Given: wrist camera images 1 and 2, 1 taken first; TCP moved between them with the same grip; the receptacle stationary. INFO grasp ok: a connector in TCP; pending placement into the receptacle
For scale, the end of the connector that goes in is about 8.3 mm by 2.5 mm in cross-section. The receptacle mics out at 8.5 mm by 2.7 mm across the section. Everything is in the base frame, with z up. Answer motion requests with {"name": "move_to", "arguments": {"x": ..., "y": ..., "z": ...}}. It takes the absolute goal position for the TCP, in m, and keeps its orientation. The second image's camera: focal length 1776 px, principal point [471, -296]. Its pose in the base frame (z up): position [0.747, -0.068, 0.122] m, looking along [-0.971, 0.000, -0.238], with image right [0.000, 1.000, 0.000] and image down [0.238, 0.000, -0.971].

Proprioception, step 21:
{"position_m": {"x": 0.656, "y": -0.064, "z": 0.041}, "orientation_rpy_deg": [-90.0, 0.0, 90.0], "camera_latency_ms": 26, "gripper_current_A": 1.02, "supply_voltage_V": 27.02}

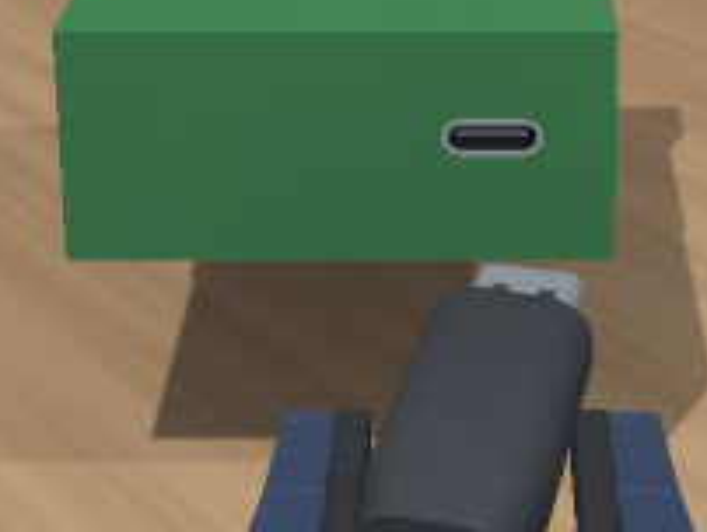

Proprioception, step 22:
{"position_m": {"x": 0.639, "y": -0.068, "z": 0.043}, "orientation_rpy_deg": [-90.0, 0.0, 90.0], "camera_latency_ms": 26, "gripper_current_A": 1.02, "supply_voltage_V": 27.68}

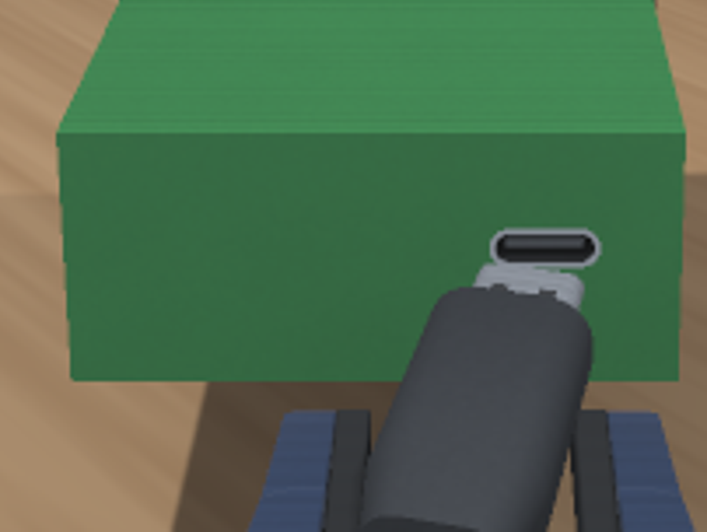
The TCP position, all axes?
{"x": 0.639, "y": -0.068, "z": 0.043}
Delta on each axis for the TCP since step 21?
{"x": -0.017, "y": -0.004, "z": 0.002}
